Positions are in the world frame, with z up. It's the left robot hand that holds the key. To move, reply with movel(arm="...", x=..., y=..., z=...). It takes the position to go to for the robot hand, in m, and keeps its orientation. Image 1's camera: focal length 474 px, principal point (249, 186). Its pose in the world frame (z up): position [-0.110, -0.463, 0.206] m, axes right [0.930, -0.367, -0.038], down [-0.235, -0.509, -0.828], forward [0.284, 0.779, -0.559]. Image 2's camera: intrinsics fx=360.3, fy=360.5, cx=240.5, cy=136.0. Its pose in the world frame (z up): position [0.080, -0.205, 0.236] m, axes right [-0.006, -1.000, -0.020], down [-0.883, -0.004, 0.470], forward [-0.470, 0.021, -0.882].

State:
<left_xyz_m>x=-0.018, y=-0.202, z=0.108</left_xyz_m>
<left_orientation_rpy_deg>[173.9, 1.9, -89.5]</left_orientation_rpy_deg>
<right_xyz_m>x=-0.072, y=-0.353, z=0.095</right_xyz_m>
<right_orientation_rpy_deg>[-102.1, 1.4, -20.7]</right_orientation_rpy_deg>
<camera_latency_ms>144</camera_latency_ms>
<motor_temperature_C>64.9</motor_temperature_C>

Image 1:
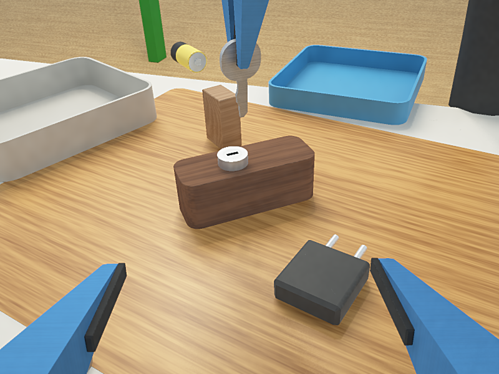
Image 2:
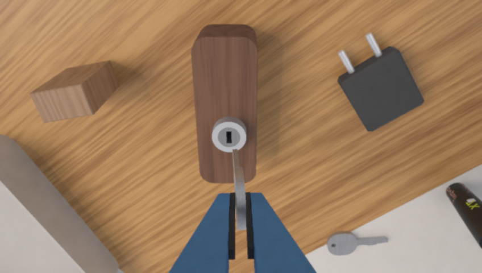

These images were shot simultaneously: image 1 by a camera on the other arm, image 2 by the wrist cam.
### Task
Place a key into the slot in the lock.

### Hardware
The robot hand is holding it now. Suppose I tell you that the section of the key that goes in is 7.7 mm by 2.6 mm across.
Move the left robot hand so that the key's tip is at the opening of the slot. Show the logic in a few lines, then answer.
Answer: Now at x=-0.018, y=-0.202, z=0.108
Move by x=-0.006, y=0.005, z=-0.029
x: -0.018 - 0.006 = -0.024
y: -0.202 + 0.005 = -0.197
z: 0.108 - 0.029 = 0.079
=> movel(arm="left", x=-0.024, y=-0.197, z=0.079)
